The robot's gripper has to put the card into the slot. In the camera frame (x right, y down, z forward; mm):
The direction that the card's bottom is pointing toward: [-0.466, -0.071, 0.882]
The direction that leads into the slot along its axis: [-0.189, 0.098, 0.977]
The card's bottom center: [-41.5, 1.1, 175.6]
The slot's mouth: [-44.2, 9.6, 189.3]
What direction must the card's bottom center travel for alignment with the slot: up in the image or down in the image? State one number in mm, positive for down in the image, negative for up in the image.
+7
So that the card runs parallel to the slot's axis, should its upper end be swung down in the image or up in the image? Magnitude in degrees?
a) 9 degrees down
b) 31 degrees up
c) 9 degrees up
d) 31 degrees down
c
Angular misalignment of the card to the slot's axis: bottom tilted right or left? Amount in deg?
17 degrees left
